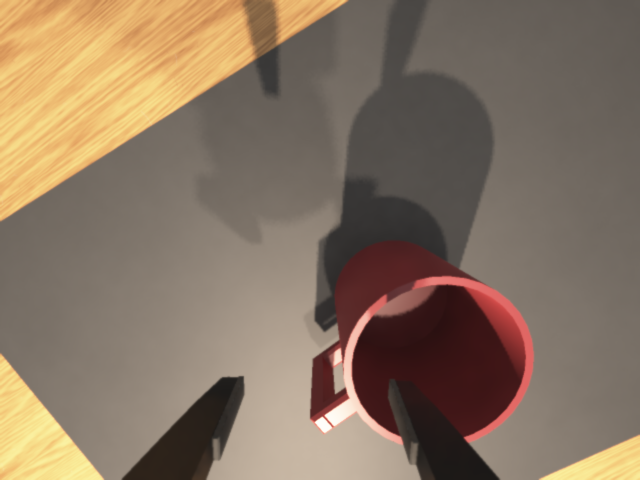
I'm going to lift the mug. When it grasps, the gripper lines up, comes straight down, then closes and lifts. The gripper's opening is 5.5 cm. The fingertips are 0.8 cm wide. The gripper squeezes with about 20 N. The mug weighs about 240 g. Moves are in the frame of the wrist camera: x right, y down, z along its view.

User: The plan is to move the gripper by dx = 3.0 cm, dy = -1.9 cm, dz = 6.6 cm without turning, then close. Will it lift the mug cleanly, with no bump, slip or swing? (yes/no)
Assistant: yes

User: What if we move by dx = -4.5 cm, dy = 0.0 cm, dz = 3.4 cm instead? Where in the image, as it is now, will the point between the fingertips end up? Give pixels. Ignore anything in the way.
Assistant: (226, 352)

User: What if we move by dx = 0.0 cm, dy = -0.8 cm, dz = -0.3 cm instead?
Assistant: (316, 369)
